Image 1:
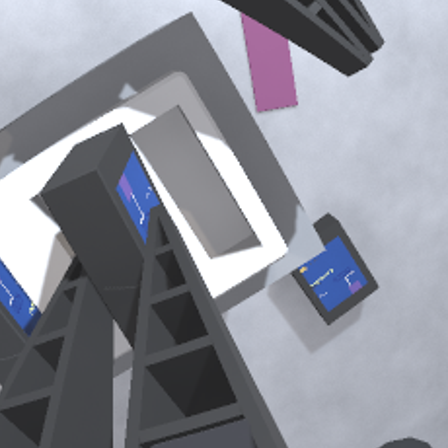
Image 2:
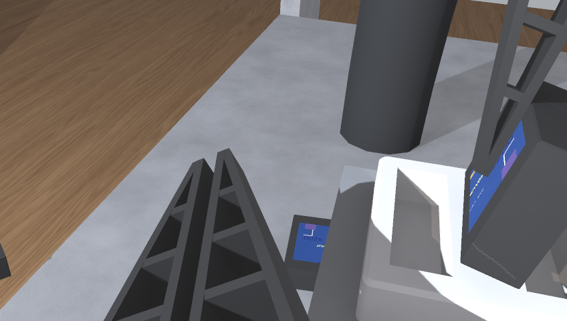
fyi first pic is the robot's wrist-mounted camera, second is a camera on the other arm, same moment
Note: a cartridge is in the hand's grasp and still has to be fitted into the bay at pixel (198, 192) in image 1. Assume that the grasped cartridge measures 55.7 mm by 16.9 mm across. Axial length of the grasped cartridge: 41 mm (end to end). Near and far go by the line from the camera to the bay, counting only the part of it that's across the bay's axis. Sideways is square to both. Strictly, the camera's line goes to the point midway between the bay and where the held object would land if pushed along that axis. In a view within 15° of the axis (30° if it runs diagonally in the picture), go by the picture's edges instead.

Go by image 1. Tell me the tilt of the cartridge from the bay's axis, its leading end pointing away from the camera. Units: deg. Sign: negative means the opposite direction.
-4.5

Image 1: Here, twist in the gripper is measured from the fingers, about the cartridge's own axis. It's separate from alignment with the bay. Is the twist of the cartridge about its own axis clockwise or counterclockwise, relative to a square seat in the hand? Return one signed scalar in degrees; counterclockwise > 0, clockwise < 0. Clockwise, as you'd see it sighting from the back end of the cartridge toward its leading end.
0.0

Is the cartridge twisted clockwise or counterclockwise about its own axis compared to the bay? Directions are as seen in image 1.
Clockwise

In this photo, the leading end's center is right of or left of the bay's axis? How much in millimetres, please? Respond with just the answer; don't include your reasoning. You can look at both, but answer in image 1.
20.3 mm left

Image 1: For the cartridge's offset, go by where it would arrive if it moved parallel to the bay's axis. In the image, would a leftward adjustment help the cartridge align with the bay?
No

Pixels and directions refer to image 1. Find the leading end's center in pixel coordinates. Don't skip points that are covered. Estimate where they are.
(138, 209)

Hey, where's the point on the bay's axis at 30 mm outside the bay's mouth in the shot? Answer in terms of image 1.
(214, 216)

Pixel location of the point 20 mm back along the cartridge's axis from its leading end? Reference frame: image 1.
(129, 236)

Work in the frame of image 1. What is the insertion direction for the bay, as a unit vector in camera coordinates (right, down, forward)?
[-0.15, -0.30, 0.94]

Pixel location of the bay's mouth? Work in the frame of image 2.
(421, 214)

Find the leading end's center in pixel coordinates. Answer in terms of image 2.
(487, 223)

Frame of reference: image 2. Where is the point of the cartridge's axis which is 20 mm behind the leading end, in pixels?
(520, 172)

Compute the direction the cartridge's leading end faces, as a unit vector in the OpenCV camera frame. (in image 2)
[-0.29, 0.80, 0.52]

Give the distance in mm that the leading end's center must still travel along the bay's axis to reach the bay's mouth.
6.4 mm

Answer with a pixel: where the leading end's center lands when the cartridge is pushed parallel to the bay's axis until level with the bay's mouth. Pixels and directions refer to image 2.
(482, 239)

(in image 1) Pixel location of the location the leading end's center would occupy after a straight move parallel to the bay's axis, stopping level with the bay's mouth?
(137, 204)

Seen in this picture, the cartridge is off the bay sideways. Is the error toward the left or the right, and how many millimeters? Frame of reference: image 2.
Toward the right, 20.4 mm

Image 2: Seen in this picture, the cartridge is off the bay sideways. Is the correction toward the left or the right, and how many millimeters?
Toward the left, 20.4 mm
